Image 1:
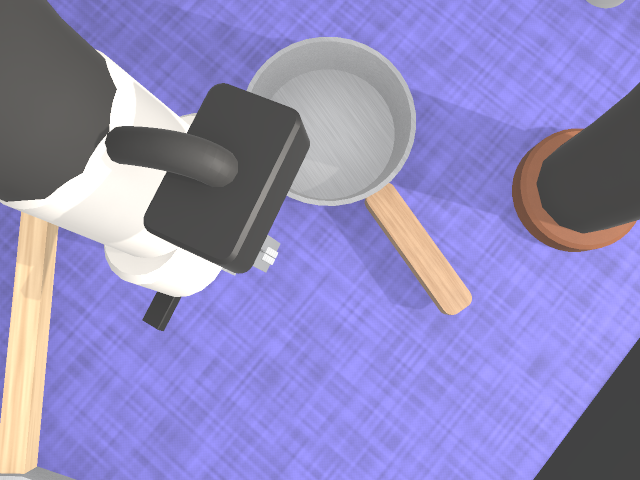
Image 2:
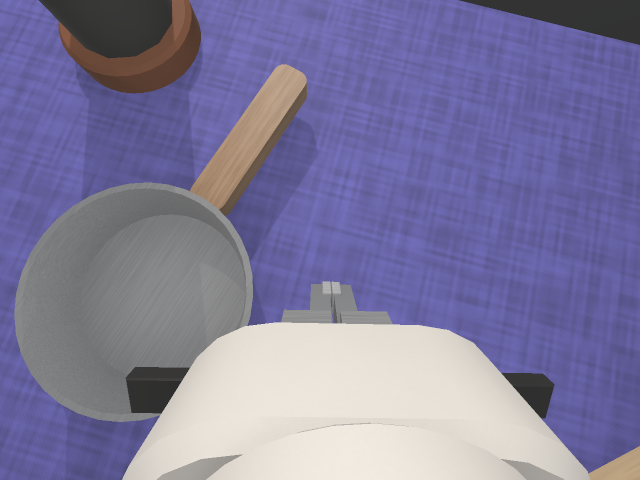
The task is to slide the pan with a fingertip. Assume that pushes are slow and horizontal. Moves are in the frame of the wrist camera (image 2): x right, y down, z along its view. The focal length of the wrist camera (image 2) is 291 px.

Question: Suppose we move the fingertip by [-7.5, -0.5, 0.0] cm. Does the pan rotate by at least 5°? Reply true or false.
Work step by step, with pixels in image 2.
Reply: The push goes from [330, 291] to [202, 283].
In image 2, it goes mostly left.
The center of mass is at [166, 280]. Projected to the push's height, it's at [161, 280].
The push's line passes through the center of mass.
Pushing left, through the center of mass, slides it with almost no turn.
Answer: false

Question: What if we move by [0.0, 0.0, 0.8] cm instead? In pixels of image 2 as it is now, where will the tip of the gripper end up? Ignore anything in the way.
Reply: [330, 289]

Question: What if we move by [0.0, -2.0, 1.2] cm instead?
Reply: [330, 256]

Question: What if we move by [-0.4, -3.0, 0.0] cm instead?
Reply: [323, 240]

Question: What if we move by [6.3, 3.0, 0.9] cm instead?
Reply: [432, 336]
